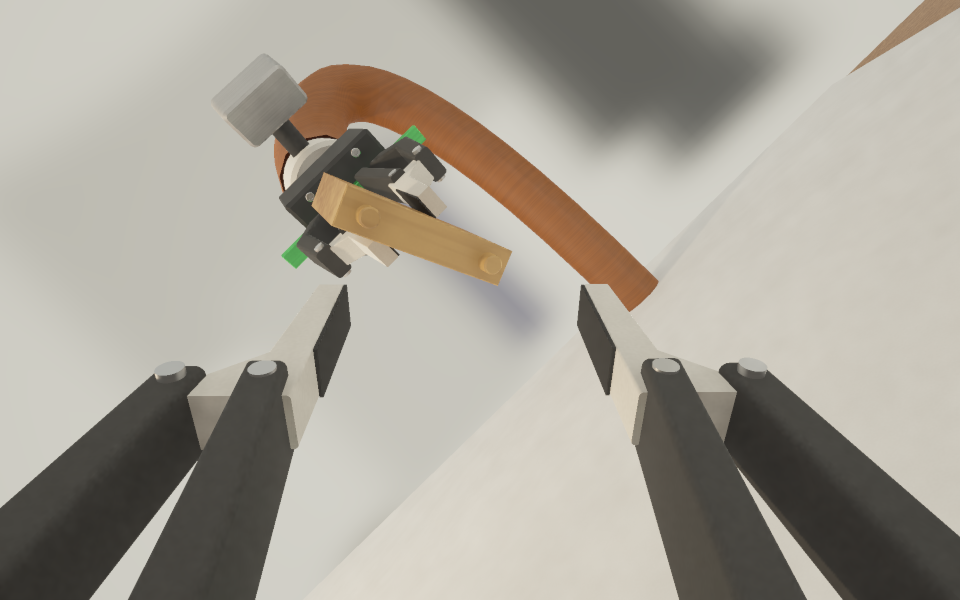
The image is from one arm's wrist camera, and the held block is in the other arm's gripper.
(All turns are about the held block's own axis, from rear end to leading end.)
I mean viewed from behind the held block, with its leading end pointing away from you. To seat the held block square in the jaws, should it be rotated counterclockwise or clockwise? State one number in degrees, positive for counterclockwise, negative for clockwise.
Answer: 24

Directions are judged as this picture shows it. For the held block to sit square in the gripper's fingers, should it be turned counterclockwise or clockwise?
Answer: clockwise
